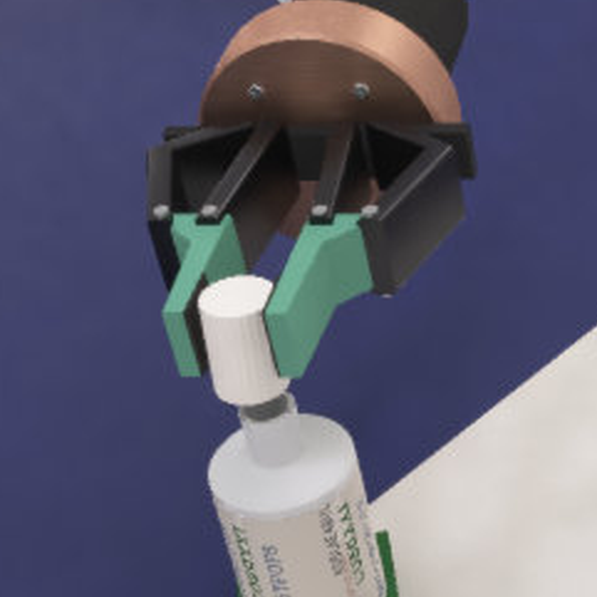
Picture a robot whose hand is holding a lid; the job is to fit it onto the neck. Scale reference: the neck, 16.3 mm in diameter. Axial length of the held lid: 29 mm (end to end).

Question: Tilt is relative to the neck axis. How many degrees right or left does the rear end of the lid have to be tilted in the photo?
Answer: 4° left.
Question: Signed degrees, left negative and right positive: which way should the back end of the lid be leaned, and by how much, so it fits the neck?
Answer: -4°
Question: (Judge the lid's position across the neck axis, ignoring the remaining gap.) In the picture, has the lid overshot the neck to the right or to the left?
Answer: It has overshot to the left.
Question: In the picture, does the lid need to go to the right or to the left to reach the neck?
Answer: It needs to go to the right.
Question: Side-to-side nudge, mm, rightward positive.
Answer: 2.1 mm
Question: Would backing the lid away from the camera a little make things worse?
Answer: Yes
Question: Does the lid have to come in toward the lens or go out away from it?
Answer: in
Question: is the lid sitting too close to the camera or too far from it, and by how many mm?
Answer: too far from the camera, 2.5 mm
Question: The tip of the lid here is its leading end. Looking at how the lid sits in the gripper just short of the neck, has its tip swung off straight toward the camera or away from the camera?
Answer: Its tip has swung 4° toward the camera.
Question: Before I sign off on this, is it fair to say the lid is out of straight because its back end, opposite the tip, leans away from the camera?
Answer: Yes
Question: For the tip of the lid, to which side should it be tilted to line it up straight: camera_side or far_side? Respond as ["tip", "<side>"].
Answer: ["tip", "far_side"]
